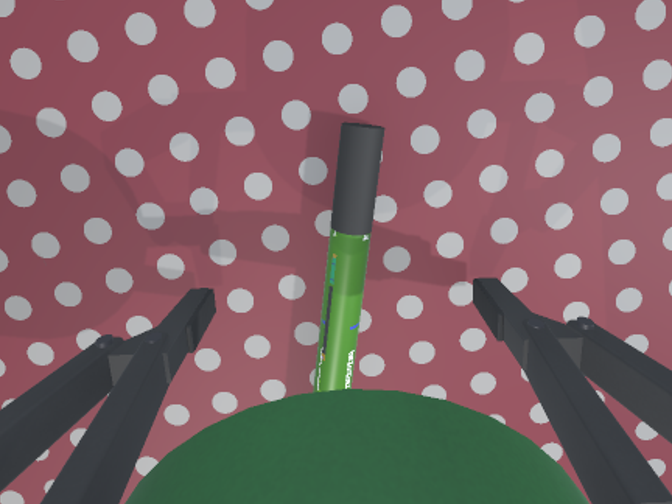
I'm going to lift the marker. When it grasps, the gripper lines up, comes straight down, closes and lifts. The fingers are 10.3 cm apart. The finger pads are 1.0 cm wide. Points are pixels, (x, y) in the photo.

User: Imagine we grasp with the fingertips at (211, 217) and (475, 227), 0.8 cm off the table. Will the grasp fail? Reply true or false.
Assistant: false
